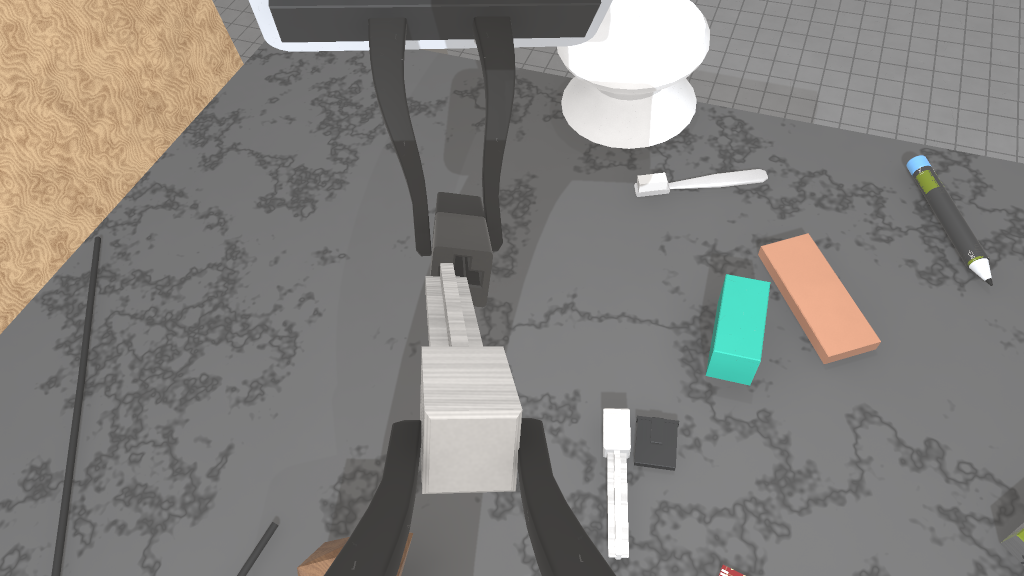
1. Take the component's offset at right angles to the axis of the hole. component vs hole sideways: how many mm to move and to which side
4 mm, right
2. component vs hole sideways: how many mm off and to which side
4 mm, left
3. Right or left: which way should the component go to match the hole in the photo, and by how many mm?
Right, 4 mm
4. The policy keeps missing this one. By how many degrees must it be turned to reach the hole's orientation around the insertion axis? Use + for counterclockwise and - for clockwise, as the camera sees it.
-4°
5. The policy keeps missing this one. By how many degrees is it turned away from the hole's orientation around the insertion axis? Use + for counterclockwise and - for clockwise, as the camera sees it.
4°
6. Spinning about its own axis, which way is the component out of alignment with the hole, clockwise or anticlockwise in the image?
It's out anticlockwise.
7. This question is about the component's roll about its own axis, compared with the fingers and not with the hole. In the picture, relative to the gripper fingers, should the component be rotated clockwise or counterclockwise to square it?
It should be rotated counterclockwise.
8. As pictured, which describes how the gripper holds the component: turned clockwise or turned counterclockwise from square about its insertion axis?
It's held turned clockwise from square.
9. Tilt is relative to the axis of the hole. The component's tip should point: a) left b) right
b
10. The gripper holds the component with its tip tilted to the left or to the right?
The tip is tilted to the left.
